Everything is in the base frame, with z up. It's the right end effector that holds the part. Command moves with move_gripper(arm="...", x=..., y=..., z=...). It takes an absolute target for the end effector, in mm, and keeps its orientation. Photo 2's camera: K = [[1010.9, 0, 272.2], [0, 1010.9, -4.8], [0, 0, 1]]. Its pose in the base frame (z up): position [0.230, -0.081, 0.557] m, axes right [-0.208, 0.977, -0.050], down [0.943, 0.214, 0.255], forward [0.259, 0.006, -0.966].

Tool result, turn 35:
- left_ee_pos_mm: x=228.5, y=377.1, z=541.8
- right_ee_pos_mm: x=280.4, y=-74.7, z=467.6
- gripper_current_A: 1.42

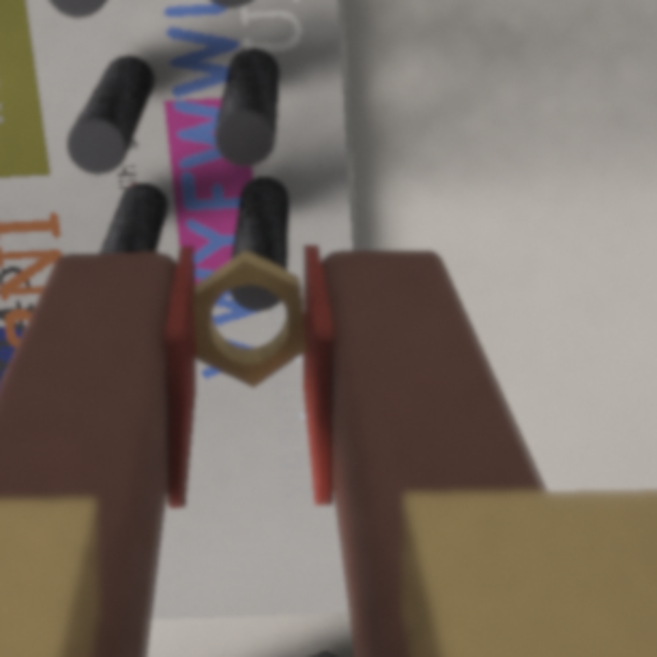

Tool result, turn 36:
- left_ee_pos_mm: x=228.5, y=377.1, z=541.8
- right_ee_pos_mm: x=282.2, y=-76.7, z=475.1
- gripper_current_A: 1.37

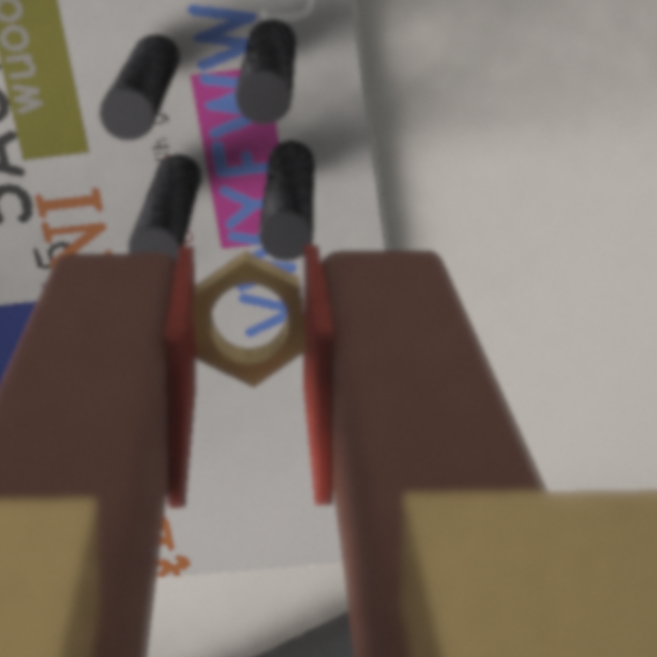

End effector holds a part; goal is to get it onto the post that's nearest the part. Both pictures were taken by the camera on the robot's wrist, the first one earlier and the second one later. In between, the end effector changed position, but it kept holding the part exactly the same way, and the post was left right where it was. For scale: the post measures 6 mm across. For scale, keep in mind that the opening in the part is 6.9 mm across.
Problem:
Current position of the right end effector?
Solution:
x=282.2, y=-76.7, z=475.1
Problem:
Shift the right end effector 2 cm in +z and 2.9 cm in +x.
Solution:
move_gripper(arm="right", x=311.2, y=-76.7, z=495.1)
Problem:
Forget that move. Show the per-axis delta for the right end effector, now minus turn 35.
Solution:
x=1.8, y=-2.0, z=7.5
